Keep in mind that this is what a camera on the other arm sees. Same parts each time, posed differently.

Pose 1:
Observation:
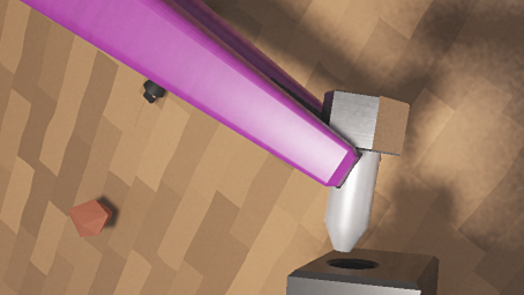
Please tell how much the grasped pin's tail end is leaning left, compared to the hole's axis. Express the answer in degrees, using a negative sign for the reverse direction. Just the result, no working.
-6
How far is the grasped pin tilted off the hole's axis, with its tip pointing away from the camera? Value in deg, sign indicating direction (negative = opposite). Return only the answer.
1
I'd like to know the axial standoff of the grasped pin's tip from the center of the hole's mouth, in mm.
3.2 mm

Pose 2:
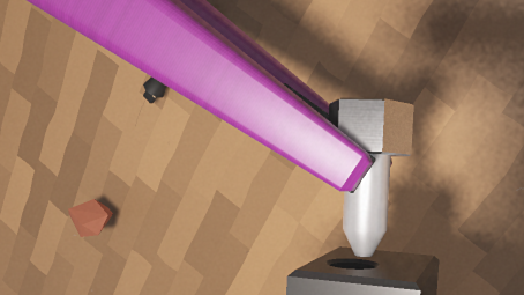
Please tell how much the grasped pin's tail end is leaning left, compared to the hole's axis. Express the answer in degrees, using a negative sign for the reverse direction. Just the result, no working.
1
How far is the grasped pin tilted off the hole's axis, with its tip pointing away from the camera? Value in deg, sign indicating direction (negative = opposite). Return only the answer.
-2
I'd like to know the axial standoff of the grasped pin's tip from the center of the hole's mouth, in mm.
1.9 mm

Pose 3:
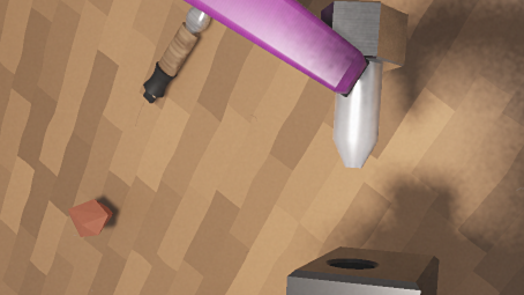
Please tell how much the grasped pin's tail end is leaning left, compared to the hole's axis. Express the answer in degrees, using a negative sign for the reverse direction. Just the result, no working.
-1
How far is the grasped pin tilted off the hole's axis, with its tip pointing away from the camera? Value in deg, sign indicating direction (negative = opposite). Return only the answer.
0
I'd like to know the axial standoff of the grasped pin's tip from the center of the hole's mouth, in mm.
24.0 mm

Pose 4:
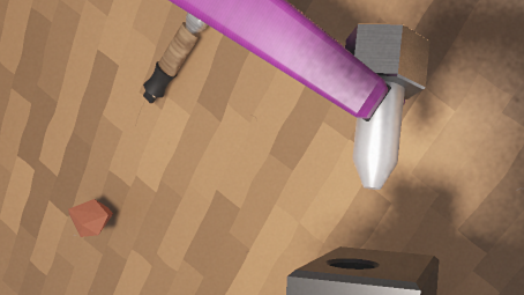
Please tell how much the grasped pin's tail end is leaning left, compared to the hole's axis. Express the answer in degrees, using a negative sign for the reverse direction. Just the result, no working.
-3
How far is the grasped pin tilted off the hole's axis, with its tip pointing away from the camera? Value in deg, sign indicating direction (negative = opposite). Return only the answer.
-10
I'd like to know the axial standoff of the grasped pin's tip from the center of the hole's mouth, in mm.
19.2 mm

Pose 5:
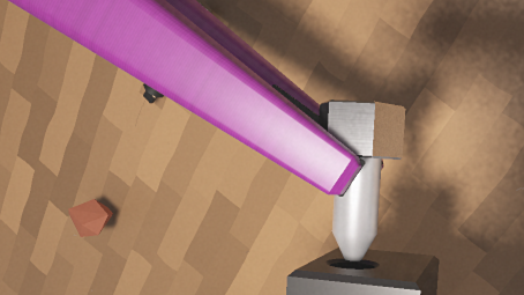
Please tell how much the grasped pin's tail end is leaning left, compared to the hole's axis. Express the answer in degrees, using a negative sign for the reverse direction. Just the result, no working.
0
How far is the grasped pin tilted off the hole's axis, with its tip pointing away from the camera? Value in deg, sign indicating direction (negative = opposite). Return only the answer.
0
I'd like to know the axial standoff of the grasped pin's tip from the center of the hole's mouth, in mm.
1.1 mm

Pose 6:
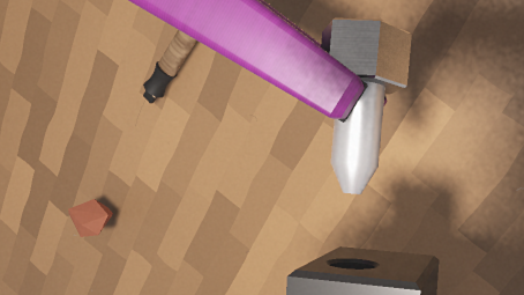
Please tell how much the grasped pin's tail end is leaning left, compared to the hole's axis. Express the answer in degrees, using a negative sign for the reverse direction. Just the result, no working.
-2
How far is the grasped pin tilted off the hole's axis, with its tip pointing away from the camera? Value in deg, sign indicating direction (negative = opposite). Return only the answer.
-4
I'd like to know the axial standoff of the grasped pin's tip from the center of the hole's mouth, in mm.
18.0 mm

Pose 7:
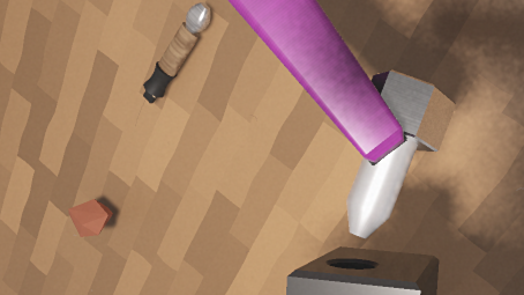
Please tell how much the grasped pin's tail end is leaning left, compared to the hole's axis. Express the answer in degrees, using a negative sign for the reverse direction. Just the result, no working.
-18
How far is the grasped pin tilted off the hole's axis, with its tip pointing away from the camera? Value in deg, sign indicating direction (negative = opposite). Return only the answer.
-5
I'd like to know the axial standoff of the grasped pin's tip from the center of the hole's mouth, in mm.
7.8 mm

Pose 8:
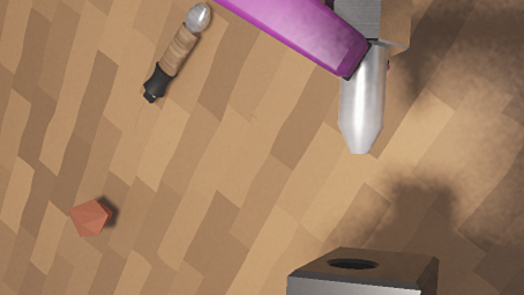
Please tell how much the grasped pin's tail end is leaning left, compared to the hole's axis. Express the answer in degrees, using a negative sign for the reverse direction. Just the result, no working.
0
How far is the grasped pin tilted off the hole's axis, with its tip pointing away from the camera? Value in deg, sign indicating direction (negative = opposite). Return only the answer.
0
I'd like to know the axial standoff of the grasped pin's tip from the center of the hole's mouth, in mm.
27.4 mm
